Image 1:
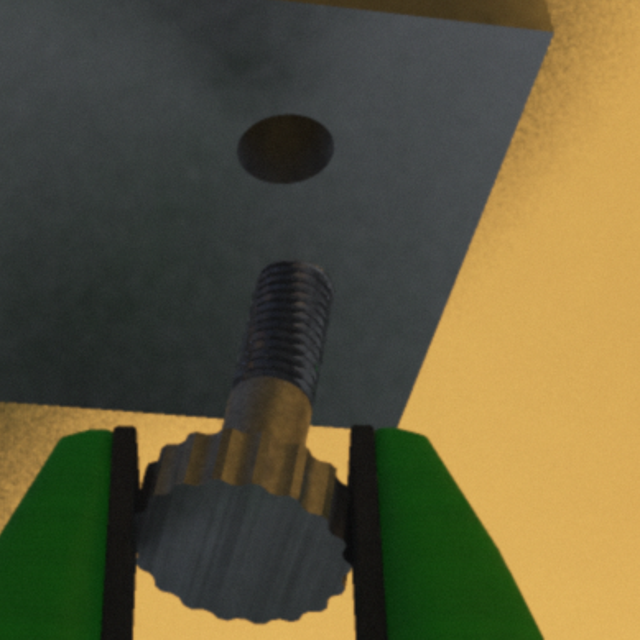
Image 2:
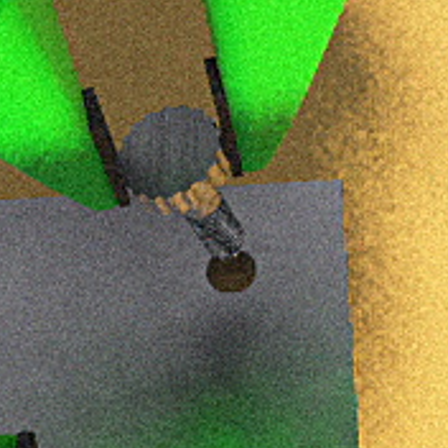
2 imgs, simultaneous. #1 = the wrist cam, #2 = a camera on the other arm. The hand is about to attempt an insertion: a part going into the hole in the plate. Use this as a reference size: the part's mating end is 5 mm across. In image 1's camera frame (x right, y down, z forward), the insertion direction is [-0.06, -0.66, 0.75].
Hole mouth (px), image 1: [285, 149]
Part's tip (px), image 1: [295, 285]
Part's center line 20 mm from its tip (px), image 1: [240, 546]
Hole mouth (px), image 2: [231, 270]
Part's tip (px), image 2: [226, 241]
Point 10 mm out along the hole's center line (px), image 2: [224, 231]
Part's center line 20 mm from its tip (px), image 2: [169, 153]
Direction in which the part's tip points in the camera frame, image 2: [0.24, 0.53, 0.81]
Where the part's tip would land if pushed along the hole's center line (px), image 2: [233, 281]
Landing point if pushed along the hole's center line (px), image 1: [284, 167]
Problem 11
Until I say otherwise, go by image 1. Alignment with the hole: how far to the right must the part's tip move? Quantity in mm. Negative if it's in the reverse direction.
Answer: 0.2
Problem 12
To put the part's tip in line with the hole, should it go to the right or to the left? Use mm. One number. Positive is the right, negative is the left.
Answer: 0.2
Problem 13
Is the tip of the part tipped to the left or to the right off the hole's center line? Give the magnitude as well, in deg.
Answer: Right, 12°
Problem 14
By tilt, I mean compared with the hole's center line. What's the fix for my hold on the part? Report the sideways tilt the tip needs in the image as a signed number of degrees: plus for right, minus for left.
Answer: -12°
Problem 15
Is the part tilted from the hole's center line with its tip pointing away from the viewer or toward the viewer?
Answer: Away
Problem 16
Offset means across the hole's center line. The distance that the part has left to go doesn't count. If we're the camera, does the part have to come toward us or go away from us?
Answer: toward us
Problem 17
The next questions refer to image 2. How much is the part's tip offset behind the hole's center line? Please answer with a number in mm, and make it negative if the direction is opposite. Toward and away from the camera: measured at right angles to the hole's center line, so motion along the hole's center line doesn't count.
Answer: -1.6
